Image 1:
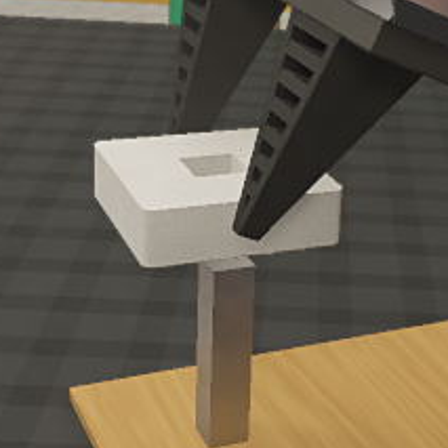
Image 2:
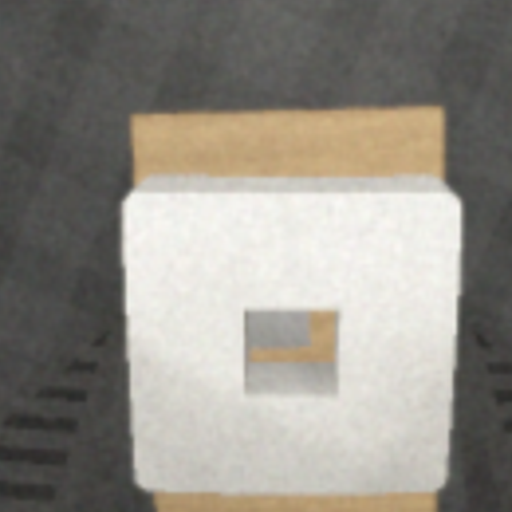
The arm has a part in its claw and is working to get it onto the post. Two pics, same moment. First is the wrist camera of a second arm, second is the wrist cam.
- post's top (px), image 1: (226, 260)
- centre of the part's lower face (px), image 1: (212, 218)
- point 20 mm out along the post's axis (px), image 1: (229, 168)
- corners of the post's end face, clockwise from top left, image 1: (199, 254), (239, 248), (255, 265), (213, 271)
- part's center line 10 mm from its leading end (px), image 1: (214, 172)
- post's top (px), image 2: (278, 319)
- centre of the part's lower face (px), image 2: (291, 322)
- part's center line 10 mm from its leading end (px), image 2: (291, 349)
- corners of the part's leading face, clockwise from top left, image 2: (139, 175), (445, 175), (432, 451), (149, 450)
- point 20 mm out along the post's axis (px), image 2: (276, 372)
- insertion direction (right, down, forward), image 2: [0.03, -0.07, 1.00]
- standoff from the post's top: 8.8 mm
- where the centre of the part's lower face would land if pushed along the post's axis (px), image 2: (291, 302)
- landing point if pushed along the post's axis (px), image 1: (211, 257)
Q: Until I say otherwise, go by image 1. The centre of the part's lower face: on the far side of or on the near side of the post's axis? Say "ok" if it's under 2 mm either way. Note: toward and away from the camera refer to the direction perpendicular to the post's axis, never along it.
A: ok
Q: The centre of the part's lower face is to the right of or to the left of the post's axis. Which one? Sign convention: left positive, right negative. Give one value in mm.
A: 3.1
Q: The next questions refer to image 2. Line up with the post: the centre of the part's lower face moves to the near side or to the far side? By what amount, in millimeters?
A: 2.7 mm to the far side
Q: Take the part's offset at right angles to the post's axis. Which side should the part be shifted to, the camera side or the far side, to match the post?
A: The far side, 2.7 mm.
